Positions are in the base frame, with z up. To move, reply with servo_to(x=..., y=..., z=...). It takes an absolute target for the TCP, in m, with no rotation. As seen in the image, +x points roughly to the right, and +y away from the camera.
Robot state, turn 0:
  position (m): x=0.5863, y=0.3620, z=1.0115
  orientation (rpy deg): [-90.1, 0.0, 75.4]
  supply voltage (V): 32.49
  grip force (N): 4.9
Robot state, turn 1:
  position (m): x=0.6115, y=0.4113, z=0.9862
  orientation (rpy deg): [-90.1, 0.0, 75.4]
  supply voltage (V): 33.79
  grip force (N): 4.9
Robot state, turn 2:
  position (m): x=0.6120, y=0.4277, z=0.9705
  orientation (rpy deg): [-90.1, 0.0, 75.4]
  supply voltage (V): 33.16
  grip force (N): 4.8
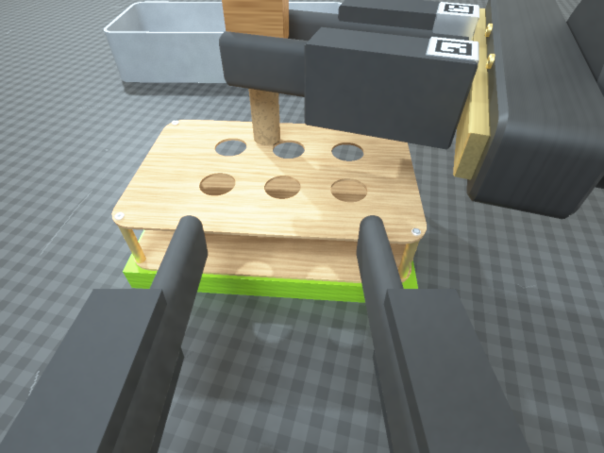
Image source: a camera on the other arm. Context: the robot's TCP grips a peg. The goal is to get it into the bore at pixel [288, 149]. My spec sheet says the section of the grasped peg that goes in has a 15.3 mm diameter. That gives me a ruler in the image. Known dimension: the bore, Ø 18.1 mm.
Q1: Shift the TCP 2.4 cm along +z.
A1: servo_to(x=0.6120, y=0.4277, z=0.9945)
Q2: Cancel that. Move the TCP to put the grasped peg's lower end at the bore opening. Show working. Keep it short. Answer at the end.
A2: Now at x=0.6120, y=0.4277, z=0.9705
Move by x=0.0131, y=-0.0078, z=-0.0019
x: 0.6120 + 0.0131 = 0.6251
y: 0.4277 - 0.0078 = 0.4199
z: 0.9705 - 0.0019 = 0.9686
So: servo_to(x=0.6251, y=0.4199, z=0.9686)
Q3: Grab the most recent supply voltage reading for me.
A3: 33.16 V
